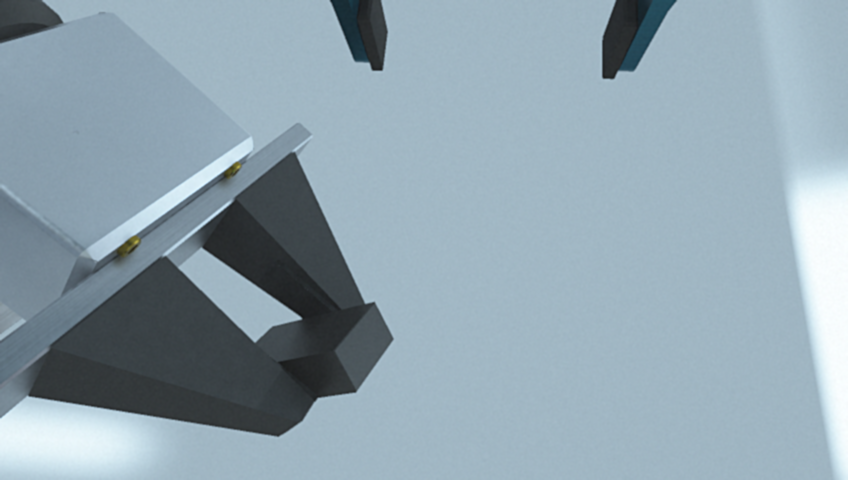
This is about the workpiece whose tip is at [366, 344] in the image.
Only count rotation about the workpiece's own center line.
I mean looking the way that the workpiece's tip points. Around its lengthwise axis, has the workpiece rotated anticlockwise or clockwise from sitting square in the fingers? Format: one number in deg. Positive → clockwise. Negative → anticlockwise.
-7
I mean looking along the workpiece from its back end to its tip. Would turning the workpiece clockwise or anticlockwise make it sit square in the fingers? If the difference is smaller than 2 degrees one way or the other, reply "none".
Clockwise
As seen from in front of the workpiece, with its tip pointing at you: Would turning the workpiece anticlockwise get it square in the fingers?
Yes
